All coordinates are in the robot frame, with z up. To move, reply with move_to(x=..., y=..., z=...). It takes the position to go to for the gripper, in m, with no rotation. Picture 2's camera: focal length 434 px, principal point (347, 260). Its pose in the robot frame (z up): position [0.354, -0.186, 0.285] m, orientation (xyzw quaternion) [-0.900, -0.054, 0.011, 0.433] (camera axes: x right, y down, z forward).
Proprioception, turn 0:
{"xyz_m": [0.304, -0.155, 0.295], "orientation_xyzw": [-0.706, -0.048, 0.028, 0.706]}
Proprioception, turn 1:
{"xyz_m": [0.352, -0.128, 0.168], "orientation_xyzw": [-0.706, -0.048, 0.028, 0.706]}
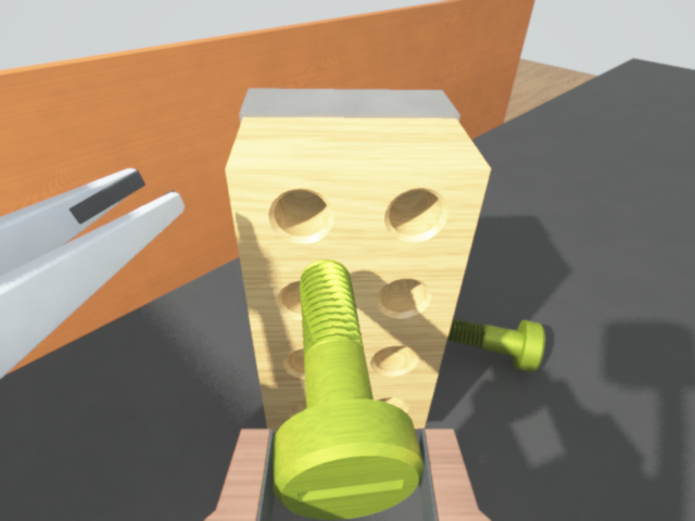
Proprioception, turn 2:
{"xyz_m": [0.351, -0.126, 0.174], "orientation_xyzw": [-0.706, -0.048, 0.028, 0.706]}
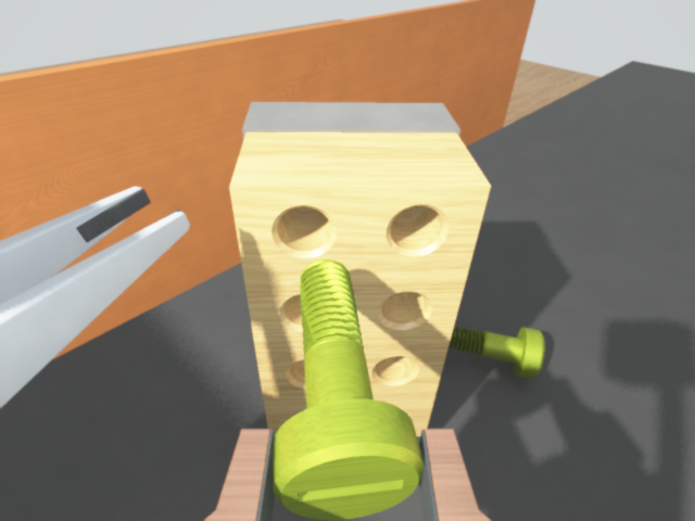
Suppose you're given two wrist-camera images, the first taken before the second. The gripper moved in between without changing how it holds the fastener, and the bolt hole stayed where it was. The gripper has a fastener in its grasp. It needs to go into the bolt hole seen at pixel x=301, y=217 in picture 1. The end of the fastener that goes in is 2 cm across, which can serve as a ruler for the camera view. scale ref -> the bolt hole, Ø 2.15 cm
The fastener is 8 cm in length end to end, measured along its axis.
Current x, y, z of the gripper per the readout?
[0.351, -0.126, 0.174]

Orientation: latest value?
[-0.706, -0.048, 0.028, 0.706]

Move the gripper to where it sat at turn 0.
move_to(x=0.304, y=-0.155, z=0.295)

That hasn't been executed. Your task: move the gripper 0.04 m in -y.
move_to(x=0.351, y=-0.166, z=0.174)
